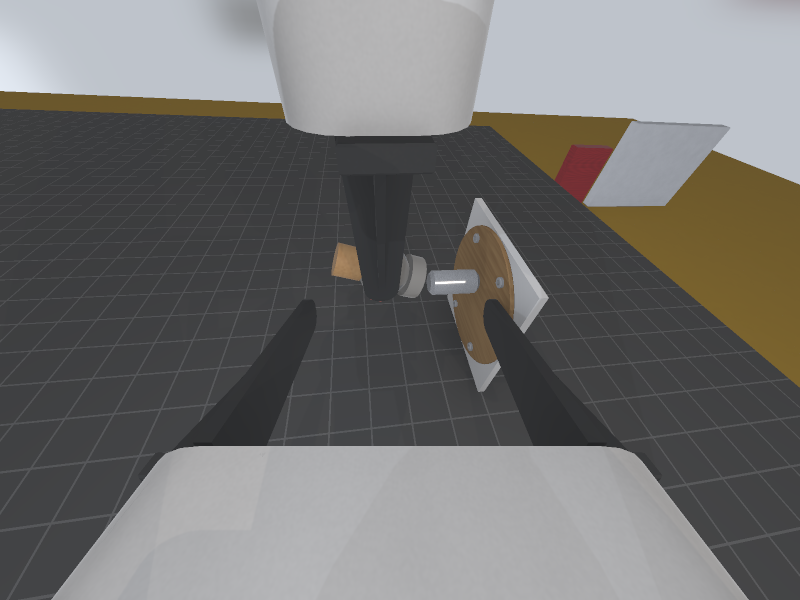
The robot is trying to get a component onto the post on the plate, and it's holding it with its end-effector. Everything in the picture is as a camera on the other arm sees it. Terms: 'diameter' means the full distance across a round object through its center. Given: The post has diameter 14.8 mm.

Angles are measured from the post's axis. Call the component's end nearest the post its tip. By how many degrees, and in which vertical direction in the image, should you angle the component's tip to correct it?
14° up
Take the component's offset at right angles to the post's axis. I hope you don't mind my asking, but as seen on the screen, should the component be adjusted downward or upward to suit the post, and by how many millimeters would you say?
Downward, 3.2 mm
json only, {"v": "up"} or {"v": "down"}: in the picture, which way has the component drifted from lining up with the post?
{"v": "up"}
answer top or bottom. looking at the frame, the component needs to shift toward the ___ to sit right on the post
bottom
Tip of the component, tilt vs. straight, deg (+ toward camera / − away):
-13°
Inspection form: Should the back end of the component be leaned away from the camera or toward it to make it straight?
The back end should be leaned 13° away from the camera.
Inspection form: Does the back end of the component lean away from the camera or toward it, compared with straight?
The back end leans 13° toward the camera.
